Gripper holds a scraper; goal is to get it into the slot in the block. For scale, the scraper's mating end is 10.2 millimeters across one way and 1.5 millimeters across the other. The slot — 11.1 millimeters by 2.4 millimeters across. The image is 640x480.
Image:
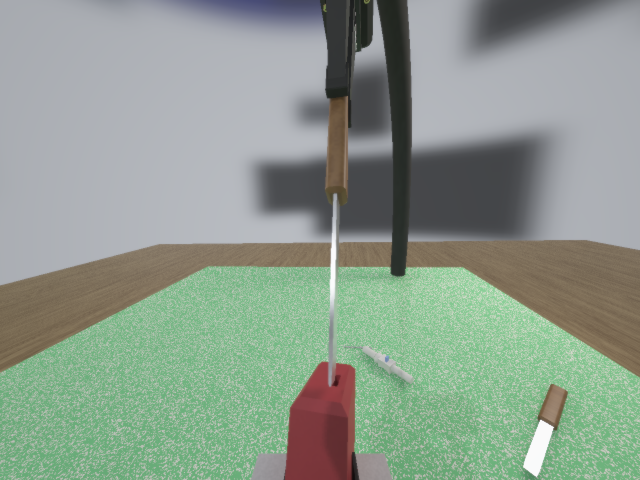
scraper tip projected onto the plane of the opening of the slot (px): (331, 393)
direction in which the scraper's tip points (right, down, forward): [-0.05, 0.93, -0.36]
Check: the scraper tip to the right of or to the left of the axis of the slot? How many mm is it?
1.3 mm left
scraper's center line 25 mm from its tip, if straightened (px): (334, 305)
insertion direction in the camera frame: [-0.05, 0.97, -0.22]
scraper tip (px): (332, 382)
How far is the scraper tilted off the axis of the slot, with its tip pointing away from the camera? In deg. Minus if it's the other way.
-9
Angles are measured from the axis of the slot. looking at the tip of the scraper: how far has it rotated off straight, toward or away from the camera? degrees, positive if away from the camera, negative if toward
-9°
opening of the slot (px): (335, 379)
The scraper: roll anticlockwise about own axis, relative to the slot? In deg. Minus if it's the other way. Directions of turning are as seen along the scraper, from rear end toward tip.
0
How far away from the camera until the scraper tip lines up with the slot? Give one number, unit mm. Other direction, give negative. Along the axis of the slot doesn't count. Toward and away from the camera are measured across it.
11.6
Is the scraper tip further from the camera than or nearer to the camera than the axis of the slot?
nearer
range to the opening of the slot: 9.9 cm
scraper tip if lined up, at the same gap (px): (336, 370)
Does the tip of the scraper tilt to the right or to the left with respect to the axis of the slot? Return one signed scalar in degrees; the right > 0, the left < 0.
1
